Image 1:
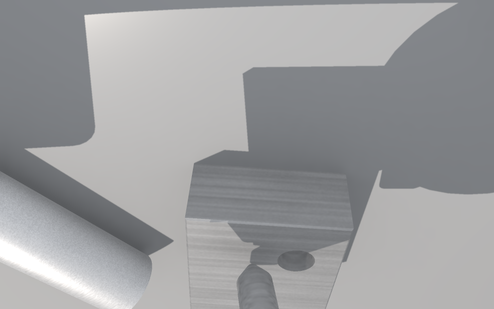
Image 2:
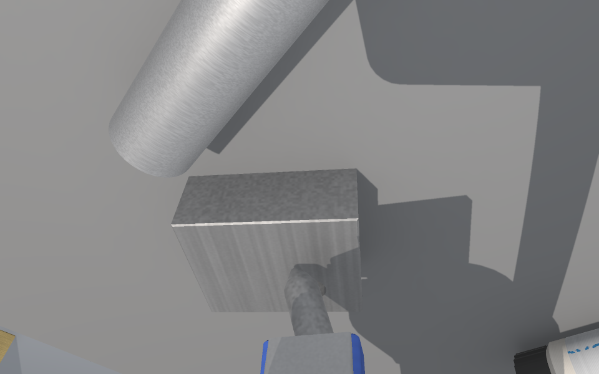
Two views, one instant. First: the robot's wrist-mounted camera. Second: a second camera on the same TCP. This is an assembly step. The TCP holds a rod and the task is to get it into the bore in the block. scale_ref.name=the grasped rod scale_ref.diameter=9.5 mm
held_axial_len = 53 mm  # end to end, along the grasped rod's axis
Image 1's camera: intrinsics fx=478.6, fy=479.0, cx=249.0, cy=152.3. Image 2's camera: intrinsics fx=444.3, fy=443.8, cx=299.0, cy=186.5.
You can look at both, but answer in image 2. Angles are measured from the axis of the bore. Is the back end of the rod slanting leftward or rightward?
It slants rightward.

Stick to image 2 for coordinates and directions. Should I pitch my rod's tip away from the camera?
Yes.

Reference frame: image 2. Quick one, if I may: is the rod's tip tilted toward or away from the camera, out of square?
Toward

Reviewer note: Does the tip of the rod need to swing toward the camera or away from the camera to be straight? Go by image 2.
The tip needs to swing 5° away from the camera.

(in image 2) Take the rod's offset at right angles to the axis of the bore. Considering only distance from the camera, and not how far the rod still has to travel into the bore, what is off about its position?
It is too close to the camera

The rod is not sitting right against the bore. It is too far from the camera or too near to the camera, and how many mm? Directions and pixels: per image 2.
Too near to the camera, by 11.3 mm.

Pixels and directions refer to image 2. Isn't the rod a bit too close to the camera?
Yes

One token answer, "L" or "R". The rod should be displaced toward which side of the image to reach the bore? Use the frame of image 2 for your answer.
R

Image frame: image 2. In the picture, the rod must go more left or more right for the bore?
More right
